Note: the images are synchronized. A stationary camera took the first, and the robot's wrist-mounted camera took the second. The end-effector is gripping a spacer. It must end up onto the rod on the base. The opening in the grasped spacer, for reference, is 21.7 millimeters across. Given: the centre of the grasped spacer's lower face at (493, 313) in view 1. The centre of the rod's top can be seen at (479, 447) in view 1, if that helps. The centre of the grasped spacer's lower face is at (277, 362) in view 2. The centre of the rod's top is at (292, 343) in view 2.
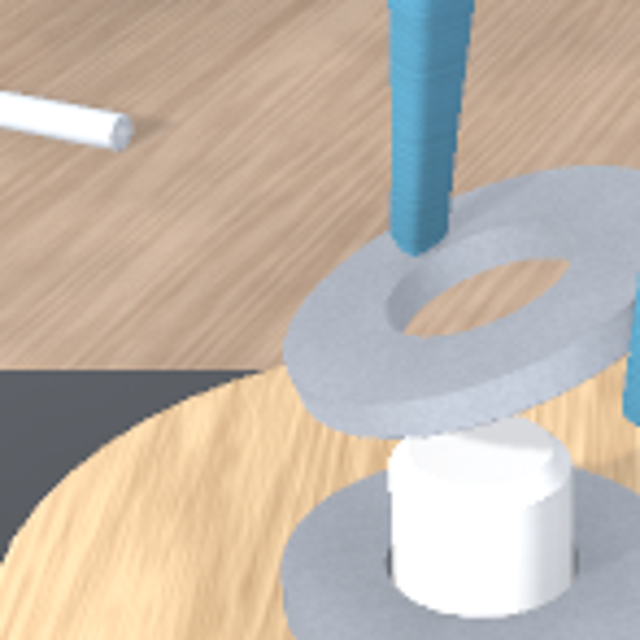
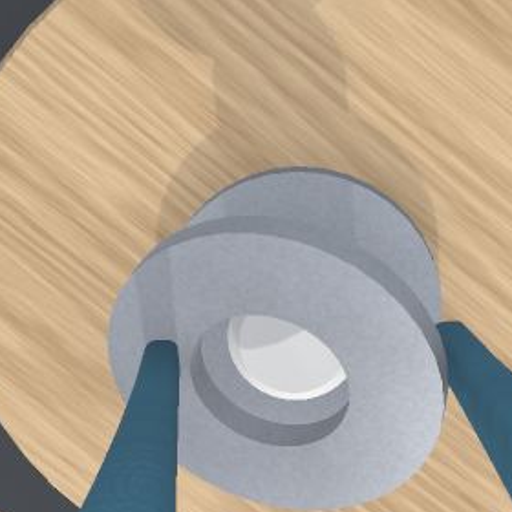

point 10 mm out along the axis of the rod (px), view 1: (478, 367)
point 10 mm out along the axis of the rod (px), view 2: (288, 369)
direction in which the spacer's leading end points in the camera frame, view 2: [0.31, -0.56, 0.77]
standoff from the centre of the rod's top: 15.0 mm
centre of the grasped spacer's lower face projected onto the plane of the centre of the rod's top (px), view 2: (285, 324)
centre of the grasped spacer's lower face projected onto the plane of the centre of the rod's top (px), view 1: (495, 434)

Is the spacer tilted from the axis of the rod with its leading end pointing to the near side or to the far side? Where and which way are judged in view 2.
near side

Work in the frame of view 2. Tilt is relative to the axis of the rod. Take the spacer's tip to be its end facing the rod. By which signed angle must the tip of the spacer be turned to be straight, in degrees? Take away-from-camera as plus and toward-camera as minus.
+18°

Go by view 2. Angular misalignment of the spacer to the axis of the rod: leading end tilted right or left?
right

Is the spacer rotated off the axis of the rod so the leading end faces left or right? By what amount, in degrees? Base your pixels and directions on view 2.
9° right

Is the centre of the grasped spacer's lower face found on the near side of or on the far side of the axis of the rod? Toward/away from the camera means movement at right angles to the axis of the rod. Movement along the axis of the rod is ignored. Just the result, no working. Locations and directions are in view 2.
near side
